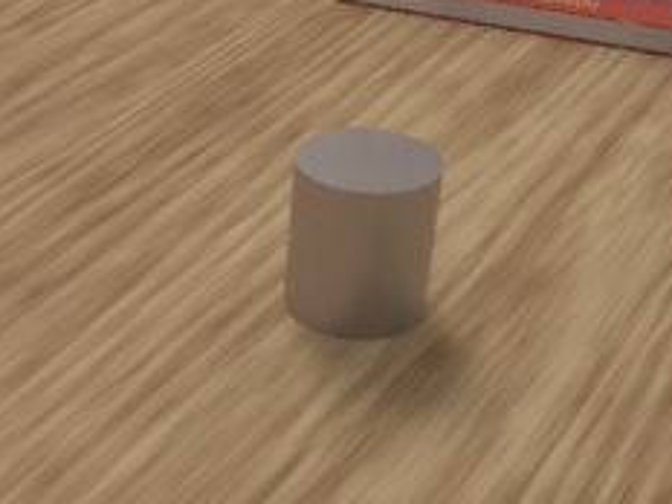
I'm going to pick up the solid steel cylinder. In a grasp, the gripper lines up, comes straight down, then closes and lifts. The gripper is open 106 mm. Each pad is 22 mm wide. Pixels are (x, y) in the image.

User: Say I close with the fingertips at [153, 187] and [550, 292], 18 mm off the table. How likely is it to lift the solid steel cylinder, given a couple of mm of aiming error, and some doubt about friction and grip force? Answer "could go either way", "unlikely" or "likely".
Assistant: likely
